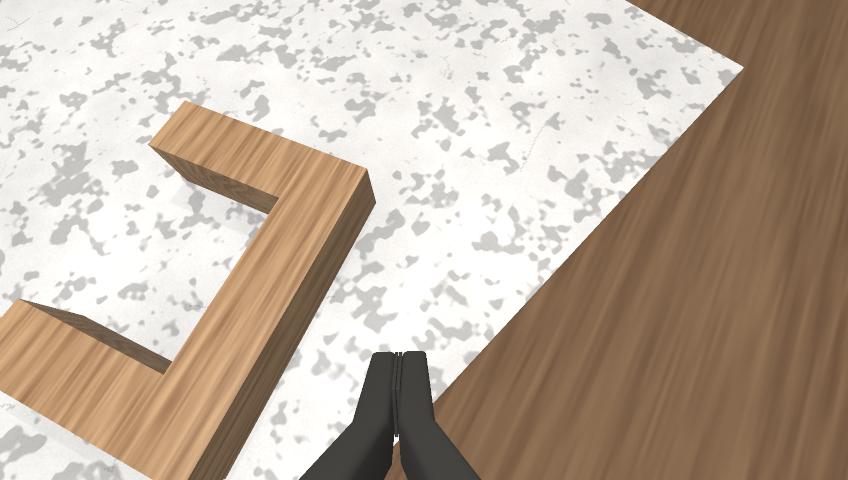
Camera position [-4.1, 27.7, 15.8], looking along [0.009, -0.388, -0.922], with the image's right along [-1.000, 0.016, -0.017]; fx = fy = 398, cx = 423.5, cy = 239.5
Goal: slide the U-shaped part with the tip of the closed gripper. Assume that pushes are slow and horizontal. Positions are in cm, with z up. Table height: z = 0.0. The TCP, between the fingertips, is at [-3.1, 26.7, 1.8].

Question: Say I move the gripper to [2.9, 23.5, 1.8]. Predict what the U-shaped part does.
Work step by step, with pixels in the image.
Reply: The push goes from [400, 374] to [236, 286].
In the image, it goes mostly left.
The center of mass is at [222, 279]. Projected to the push's height, it's at [217, 276].
The push's line passes through the center of mass.
Pushing left, through the center of mass, slides it with almost no turn.
Answer: It slides along with almost no turn.

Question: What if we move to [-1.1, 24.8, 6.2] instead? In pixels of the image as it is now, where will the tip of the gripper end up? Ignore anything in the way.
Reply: [307, 283]
